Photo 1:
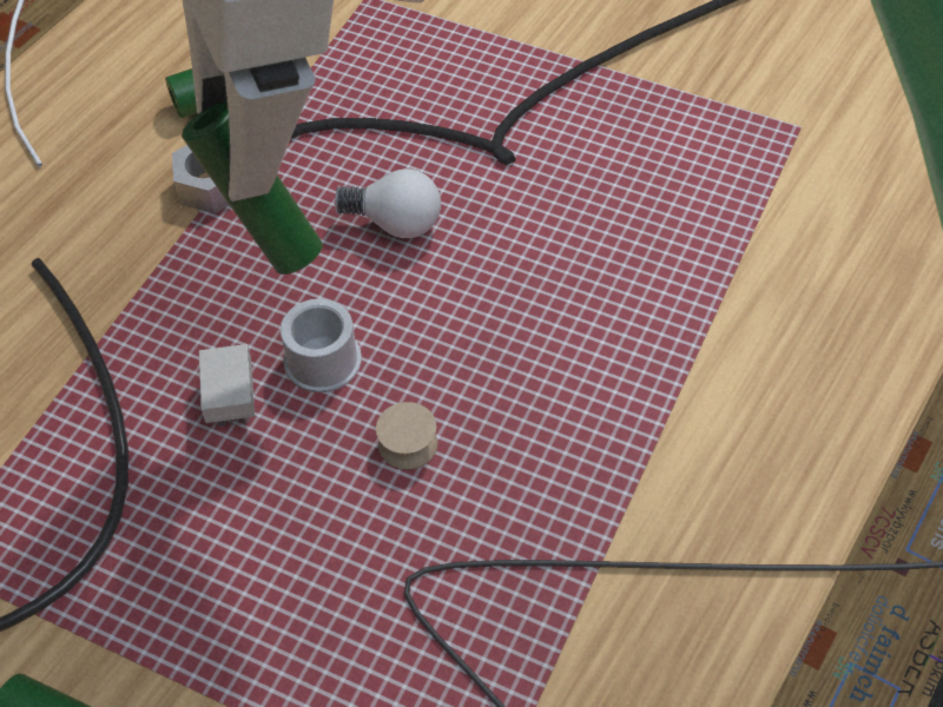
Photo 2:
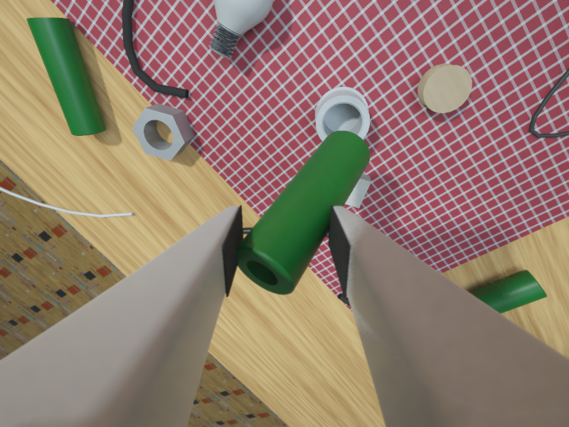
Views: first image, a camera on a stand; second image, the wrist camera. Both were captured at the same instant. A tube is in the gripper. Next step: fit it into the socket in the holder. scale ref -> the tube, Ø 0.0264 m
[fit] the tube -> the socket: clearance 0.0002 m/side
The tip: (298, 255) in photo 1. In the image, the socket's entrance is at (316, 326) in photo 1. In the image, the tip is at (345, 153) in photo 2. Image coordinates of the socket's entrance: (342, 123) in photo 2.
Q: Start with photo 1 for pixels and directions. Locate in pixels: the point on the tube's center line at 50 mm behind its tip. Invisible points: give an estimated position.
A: (243, 175)
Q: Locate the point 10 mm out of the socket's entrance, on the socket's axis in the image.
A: (314, 315)
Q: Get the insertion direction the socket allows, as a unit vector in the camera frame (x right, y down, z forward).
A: [0.02, 0.58, 0.81]
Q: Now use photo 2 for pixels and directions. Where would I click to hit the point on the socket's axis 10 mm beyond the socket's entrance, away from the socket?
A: (343, 127)
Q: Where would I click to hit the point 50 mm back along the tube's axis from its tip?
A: (302, 215)
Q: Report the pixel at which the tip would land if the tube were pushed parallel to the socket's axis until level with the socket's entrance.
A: (342, 126)
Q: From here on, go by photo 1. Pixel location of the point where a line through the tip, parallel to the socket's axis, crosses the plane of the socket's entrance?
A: (312, 328)
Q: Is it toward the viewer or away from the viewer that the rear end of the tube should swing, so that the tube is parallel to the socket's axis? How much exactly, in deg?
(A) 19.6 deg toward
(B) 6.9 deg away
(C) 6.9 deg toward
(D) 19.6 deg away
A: A
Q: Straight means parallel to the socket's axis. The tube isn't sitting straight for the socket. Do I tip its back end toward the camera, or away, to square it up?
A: Toward
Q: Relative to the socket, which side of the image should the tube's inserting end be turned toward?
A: Left
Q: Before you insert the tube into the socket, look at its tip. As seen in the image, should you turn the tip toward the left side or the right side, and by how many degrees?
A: The left side, 20.5 degrees
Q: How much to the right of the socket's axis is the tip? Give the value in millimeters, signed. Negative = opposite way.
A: -2
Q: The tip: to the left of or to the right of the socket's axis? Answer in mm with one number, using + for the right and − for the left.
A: -2
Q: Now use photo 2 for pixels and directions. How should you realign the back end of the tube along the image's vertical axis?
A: Tilt it up
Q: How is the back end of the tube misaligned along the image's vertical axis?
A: Tilted down
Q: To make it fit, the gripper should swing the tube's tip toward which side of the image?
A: Left
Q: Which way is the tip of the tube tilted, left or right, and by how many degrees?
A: Right, 22.2 degrees
